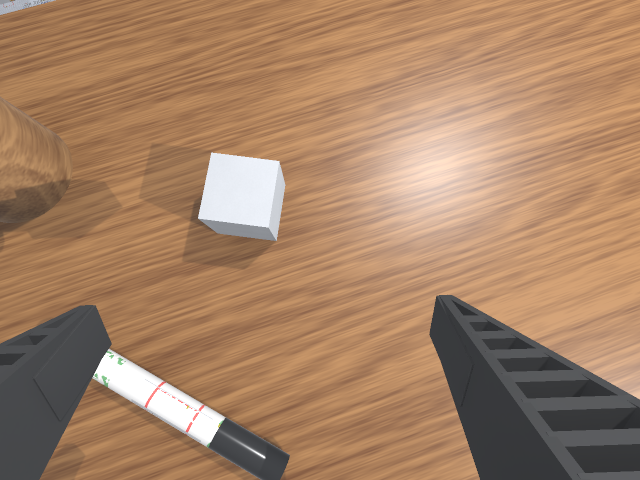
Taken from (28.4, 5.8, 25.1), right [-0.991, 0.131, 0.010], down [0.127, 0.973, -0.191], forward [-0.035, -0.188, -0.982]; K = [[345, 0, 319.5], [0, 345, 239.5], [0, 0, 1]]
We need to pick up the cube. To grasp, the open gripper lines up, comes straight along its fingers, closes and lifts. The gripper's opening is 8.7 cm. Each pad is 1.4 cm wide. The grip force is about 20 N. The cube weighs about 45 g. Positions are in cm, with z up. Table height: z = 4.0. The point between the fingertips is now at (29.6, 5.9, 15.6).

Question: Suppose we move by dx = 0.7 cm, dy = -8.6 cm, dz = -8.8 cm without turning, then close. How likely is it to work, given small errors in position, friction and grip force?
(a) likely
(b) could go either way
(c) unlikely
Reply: a
